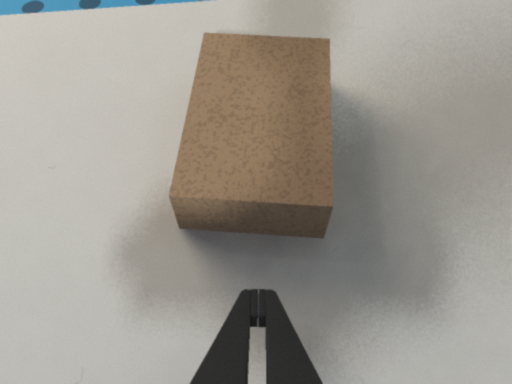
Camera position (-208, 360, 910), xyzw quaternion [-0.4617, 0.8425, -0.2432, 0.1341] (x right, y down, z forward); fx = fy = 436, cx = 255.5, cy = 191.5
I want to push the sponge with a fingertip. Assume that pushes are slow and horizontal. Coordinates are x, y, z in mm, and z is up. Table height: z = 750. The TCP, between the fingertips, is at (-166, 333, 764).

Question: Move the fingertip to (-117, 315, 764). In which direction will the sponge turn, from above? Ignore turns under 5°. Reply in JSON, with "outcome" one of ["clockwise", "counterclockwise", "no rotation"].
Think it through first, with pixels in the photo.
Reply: The push goes from (258, 294) to (230, 174).
In the photo, it goes mostly up.
The center of mass is at (259, 127).
The push's line passes left of the center of mass.
Pushing up, left of the center of mass, turns it clockwise.
Answer: {"outcome": "clockwise"}

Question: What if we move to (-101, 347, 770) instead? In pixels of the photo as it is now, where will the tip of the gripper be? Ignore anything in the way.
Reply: (137, 173)

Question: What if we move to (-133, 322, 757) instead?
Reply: (237, 217)

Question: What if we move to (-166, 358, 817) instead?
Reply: (166, 274)

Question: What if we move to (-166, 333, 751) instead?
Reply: (258, 305)
